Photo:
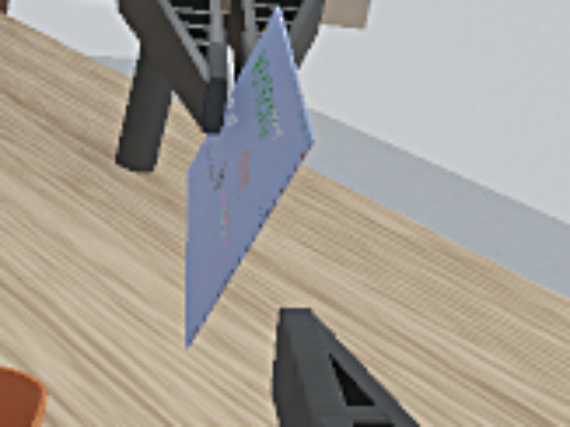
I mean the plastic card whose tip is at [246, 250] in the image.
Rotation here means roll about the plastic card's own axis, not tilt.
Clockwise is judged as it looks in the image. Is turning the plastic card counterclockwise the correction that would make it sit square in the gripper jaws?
yes
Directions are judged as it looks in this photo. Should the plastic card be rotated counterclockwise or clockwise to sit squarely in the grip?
counterclockwise
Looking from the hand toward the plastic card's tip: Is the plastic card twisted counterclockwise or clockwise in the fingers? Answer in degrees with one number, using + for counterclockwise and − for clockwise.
19
